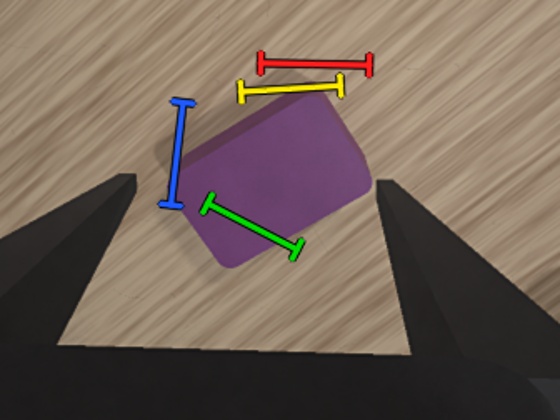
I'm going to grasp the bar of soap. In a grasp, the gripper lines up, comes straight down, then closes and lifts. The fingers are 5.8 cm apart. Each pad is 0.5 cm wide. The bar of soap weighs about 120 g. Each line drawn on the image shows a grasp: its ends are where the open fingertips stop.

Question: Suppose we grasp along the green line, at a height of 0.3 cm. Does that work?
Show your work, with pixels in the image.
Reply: Open fingertips: (207, 203) and (296, 249)
Way in: a finger hits the bar of soap at (193, 227).
Answer: No
